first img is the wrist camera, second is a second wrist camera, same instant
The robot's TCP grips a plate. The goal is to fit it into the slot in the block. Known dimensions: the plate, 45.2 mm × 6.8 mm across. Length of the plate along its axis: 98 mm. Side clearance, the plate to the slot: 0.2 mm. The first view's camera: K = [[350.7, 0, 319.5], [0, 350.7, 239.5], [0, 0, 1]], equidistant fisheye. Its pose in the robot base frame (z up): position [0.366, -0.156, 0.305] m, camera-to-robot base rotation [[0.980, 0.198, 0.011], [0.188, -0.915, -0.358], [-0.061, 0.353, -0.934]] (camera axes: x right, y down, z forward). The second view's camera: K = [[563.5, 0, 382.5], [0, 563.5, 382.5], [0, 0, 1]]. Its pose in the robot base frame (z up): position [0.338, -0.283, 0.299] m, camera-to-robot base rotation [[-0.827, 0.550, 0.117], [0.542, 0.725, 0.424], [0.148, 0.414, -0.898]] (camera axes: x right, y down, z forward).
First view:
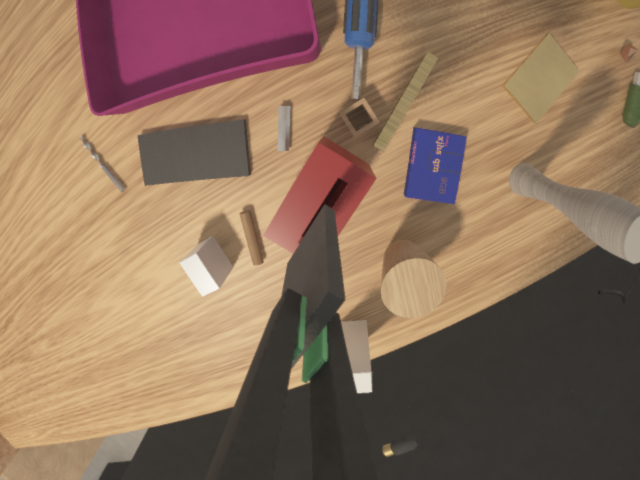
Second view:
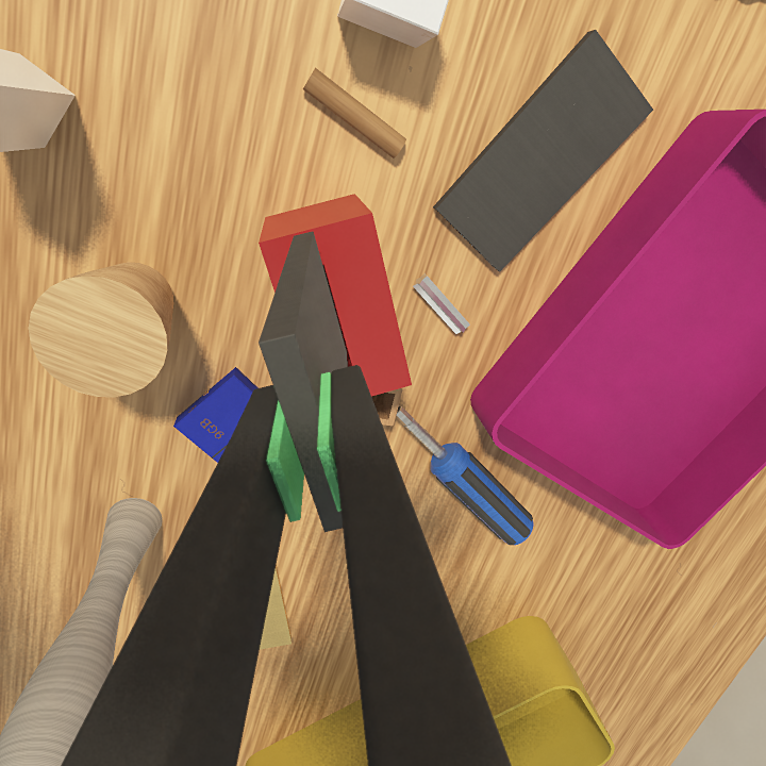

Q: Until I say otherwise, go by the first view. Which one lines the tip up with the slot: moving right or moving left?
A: Right
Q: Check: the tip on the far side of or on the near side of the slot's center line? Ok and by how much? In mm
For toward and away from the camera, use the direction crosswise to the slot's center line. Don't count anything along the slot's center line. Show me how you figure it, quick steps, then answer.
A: The first view: tip at (310, 237), slot at (324, 210)
The second view: tip at (321, 296), slot at (330, 323)
Let g be the gap along the axis, d the offset away from the first view's camera, and s the offset to the right in the first view
s ≈ -4.9 mm
In the first view it looks 17.5 mm out along the axis: 0.28 g + 0.96 d + 0.04 s = 17.5
In the second view it looks -10.1 mm out along the axis: 0.32 g - 0.87 d + 0.38 s = -10.1
Solving: g = 13.6 mm, d = 14.5 mm
Answer: 14.5 mm to the far side
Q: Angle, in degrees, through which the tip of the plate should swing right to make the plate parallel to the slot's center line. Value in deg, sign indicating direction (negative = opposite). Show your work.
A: Tip at (310, 237)
50 mm back along its center line: (307, 277)
If it were straight, that would be at (301, 273)
The difference has a component of 7.1 px right
At about 2.09 px/mm, that's 7.1 / 2.09 = 3.4 mm
Its back end leans asin(3.4 / 50) = 4° that way, so its tip points left
Answer: 4
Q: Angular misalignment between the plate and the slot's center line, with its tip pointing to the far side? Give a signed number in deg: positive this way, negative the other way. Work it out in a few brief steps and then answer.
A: Tip at (310, 237)
50 mm back along its center line: (307, 277)
If it were straight, that would be at (301, 273)
The difference has a component of 2.3 px to the far side
At about 1.85 px/mm, that's 2.3 / 1.85 = 1.2 mm
Its back end leans asin(1.2 / 50) = 1° that way, so its tip points to the near side
Answer: -1
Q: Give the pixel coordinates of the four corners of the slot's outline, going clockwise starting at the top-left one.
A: (338, 177), (348, 183), (310, 241), (301, 236)
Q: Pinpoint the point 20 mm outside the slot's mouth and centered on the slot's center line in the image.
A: (322, 220)
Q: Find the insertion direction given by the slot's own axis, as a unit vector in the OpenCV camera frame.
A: [0.06, -0.35, 0.93]
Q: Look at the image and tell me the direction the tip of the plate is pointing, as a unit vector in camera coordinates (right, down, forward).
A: [0.00, -0.39, 0.92]
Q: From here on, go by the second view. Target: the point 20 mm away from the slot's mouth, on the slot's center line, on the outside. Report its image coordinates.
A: (334, 342)
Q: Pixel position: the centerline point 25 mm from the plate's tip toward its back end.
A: (319, 319)
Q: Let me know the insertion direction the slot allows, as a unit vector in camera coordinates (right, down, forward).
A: [-0.15, -0.41, 0.90]
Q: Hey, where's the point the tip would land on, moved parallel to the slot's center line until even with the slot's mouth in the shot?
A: (319, 286)
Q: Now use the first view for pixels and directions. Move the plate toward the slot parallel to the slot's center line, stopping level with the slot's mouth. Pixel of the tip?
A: (311, 230)
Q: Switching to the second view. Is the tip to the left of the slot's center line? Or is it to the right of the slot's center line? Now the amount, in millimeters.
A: 1.5 mm left
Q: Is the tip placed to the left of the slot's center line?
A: Yes
